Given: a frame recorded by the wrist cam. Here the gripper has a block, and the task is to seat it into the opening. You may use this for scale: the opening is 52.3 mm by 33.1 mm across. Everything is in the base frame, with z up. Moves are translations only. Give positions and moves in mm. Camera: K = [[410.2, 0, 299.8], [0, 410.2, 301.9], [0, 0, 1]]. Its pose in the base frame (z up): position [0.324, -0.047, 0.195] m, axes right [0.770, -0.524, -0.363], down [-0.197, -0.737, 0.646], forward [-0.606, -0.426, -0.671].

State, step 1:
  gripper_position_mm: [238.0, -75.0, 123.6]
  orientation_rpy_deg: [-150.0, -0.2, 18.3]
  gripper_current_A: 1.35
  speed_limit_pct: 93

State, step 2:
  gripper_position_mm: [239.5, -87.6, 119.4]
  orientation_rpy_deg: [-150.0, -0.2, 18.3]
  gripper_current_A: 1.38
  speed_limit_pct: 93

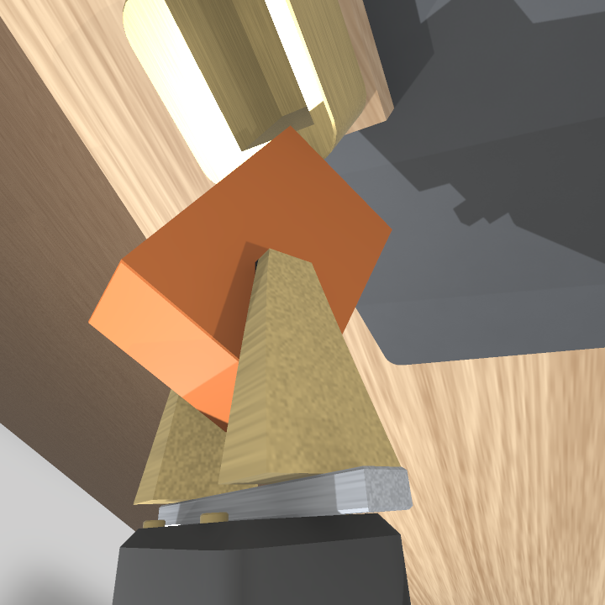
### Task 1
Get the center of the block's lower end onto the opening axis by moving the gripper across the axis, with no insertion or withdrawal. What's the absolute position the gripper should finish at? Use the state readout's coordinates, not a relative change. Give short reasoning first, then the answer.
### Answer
Now at [239.5, -87.6, 119.4]
Move by [1.0, 53.8, 0.0]
x: 239.5 + 1.0 = 240.5
y: -87.6 + 53.8 = -33.8
z: 119.4 + 0.0 = 119.4
Final answer: [240.5, -33.8, 119.4]
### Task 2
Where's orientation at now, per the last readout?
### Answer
[-150.0, -0.2, 18.3]
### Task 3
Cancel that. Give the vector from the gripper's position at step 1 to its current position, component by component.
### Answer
[1.5, -12.6, -4.2]
